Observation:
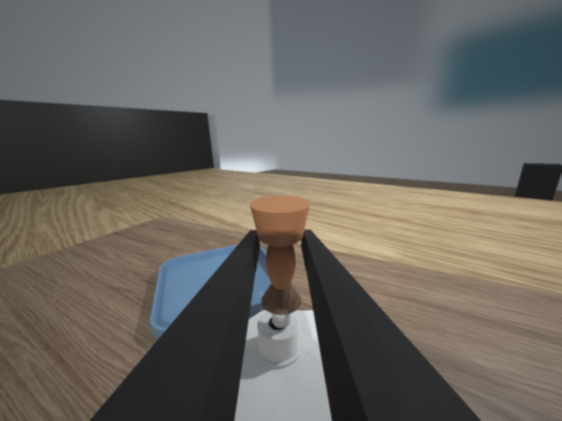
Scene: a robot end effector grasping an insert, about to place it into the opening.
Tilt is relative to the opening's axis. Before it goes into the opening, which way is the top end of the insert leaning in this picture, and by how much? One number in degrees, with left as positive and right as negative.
-2°

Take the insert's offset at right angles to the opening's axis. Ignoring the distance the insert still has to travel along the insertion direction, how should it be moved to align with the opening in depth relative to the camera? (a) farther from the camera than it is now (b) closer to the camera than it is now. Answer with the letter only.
a

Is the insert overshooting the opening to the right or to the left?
right
